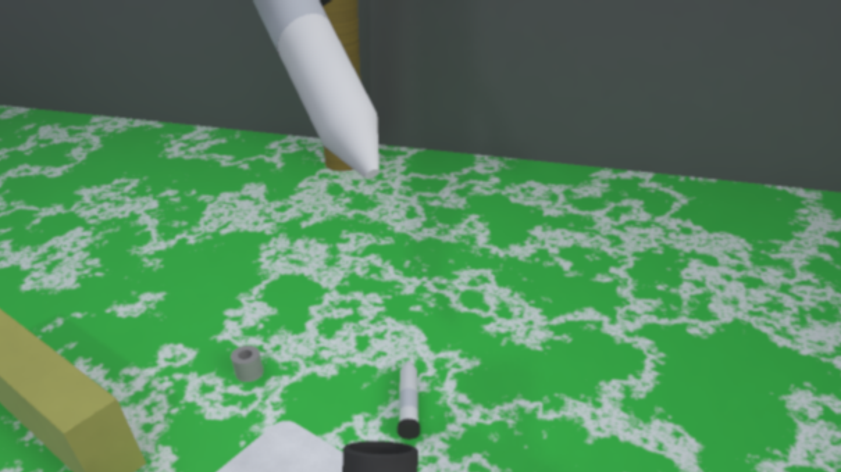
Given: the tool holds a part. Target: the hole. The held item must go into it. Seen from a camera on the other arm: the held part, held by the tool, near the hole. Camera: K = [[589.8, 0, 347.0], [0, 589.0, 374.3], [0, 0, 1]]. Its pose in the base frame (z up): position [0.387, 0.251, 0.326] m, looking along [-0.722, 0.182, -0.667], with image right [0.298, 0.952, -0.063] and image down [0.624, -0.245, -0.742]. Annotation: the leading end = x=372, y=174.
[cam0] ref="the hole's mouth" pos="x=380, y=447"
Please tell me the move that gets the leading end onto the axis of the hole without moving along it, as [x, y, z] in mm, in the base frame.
[3.3, 2.5, 1.6]
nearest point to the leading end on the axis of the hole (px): x=387, y=170
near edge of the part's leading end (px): x=371, y=170
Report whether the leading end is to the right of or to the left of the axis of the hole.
left
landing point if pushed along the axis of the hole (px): x=365, y=444
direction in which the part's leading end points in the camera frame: [0.40, 0.89, -0.19]
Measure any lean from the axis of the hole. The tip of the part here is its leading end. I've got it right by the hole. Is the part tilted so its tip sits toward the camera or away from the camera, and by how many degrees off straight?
Tip toward the camera, 15°
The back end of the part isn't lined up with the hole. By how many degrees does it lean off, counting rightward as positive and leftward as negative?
-26°
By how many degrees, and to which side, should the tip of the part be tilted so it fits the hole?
26° to the left
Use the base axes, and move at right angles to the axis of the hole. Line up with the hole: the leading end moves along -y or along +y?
+y
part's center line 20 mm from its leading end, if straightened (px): x=374, y=80
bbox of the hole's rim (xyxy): [348, 441, 412, 454]
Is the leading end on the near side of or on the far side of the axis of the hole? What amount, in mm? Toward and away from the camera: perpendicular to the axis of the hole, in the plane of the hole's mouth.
3 mm to the far side
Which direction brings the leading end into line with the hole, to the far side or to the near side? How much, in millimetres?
3 mm to the near side
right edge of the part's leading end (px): x=379, y=171
